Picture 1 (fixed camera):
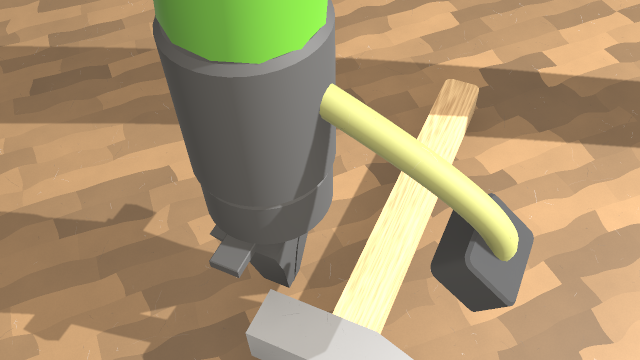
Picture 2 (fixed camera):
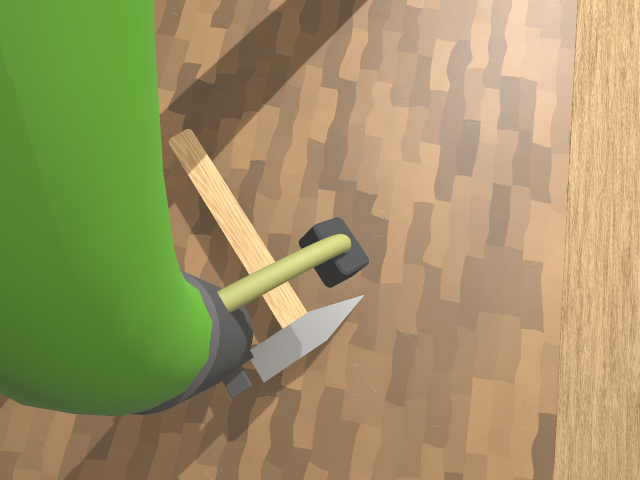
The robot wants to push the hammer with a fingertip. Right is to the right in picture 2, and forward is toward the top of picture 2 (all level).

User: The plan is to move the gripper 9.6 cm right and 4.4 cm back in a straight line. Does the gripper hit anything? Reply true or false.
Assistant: true
